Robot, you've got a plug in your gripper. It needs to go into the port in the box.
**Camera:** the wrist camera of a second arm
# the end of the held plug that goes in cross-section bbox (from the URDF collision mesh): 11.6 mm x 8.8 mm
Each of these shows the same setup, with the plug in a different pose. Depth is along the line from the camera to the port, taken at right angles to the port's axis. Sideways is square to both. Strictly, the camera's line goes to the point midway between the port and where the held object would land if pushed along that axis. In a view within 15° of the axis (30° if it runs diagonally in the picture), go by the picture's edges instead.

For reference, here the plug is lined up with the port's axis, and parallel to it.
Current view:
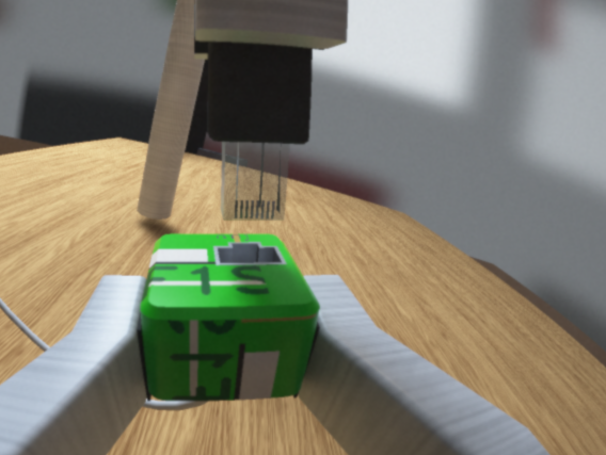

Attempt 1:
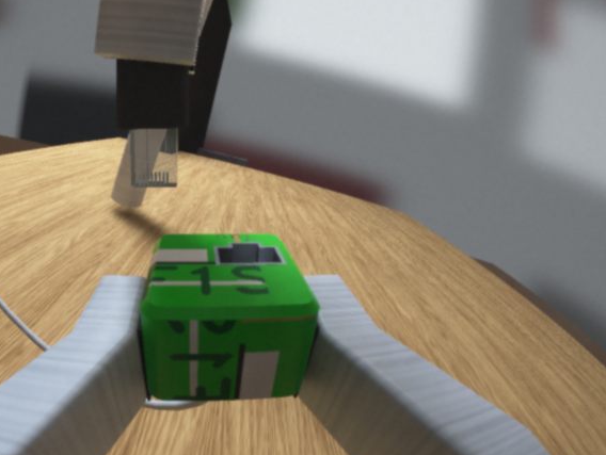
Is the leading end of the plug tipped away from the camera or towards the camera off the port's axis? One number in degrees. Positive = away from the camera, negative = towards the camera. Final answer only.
-2

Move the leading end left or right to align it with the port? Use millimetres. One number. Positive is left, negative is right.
-21.5

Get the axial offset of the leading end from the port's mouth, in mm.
8.5 mm

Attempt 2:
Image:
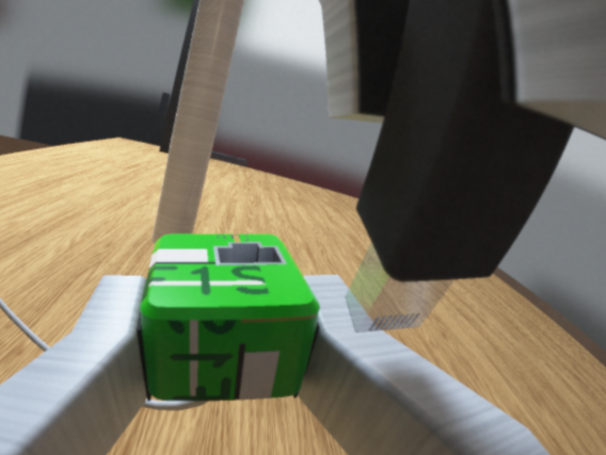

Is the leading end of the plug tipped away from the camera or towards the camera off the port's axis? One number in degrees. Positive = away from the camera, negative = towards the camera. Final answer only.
19

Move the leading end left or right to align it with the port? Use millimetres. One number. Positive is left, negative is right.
25.3

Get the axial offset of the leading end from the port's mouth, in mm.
1.3 mm

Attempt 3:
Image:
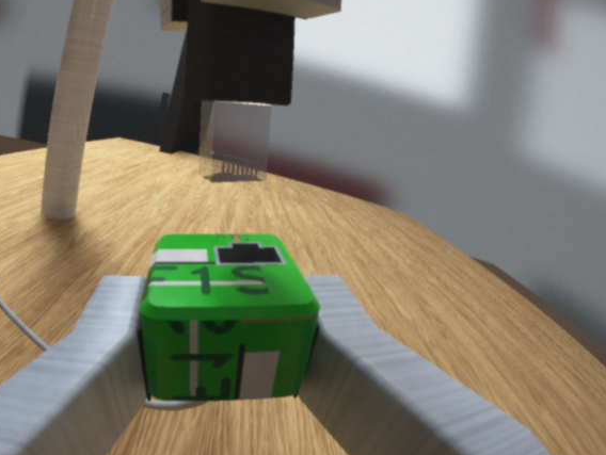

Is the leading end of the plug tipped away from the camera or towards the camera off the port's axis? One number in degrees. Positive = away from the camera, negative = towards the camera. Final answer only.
0

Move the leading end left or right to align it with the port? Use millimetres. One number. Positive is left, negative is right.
-4.1

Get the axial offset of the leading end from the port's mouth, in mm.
15.3 mm

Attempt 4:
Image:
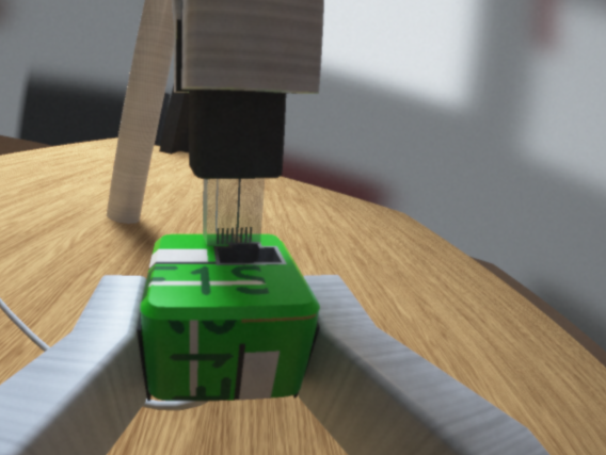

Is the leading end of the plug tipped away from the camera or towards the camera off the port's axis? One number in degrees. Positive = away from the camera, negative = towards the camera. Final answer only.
0

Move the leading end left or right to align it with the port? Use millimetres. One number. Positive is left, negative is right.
-4.0

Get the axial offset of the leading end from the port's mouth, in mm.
0.9 mm

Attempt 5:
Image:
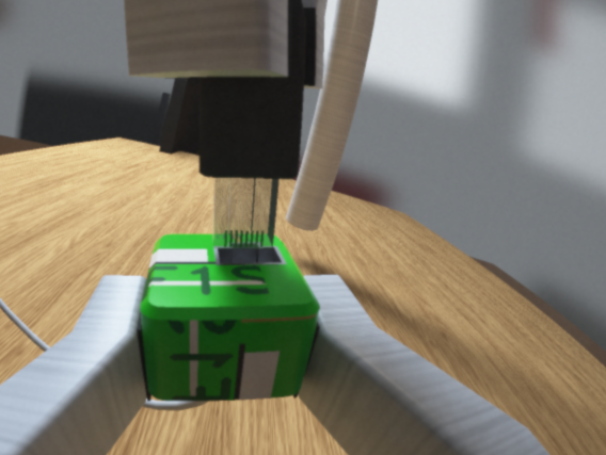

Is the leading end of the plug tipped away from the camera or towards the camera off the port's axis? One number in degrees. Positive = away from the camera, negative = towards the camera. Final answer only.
2

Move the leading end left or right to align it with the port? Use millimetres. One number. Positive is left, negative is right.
-1.6

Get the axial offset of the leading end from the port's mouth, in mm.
2.7 mm

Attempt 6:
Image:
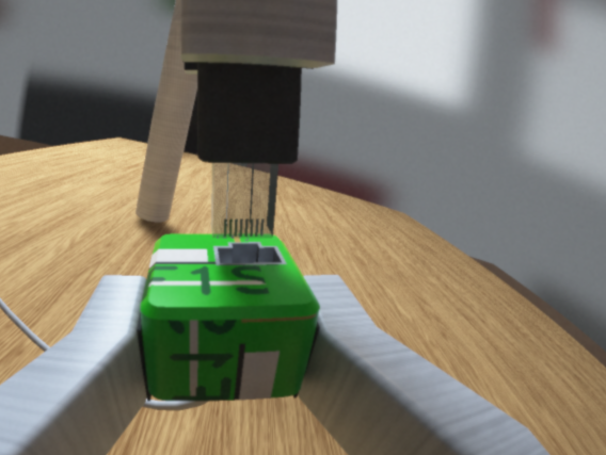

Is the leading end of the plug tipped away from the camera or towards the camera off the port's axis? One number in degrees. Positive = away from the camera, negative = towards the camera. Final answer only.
0

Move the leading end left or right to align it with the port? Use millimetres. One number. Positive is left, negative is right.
-1.8

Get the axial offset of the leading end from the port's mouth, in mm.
5.1 mm

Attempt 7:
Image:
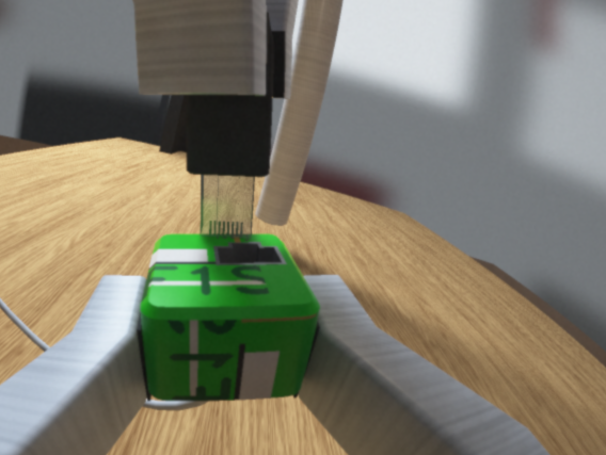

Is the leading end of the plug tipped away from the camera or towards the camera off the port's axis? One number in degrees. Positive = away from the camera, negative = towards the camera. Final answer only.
0

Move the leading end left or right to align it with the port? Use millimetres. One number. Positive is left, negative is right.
-5.2

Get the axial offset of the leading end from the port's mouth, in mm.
0.2 mm
